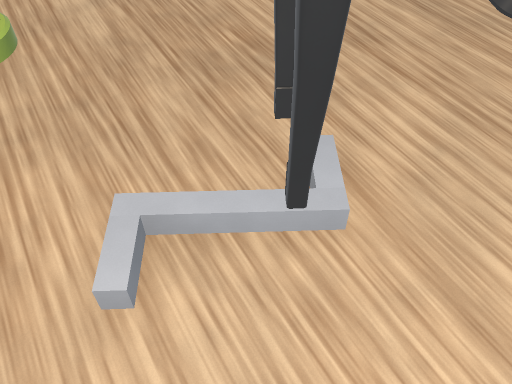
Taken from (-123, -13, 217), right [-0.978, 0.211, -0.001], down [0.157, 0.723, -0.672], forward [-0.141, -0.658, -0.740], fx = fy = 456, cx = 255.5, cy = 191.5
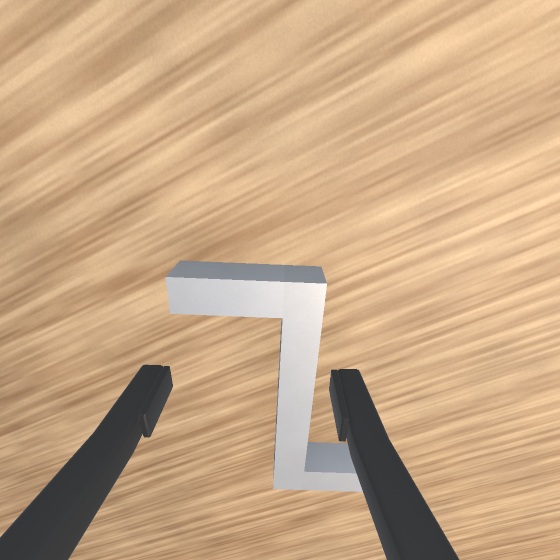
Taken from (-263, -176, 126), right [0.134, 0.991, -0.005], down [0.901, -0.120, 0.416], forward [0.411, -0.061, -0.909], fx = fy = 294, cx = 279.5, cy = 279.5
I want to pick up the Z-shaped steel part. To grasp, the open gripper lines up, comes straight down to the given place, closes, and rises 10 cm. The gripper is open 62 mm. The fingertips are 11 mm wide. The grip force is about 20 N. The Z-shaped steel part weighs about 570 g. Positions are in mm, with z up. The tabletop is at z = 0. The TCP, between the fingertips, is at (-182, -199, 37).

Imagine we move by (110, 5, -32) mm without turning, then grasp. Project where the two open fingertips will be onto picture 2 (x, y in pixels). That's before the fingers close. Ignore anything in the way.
(245, 470) and (341, 472)

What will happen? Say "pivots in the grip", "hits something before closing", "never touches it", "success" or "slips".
hits something before closing
